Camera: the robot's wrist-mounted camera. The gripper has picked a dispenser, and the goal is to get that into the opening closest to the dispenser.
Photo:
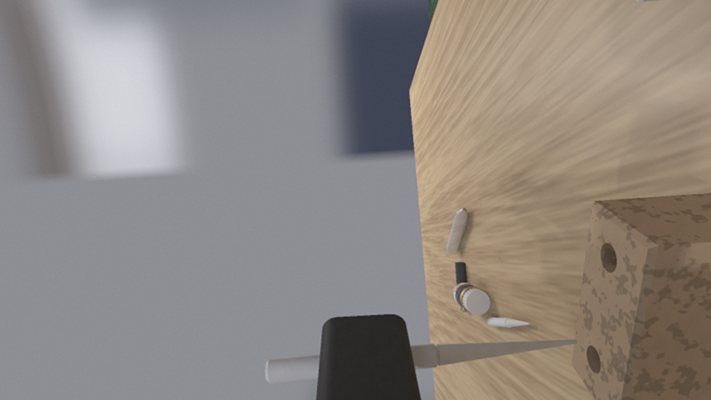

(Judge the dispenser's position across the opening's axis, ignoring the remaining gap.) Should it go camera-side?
No.
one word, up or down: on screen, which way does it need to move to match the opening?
down
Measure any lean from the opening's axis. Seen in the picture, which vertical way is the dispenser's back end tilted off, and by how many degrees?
Down, 2°
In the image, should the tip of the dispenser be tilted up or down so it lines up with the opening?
down
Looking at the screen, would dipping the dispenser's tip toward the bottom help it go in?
Yes
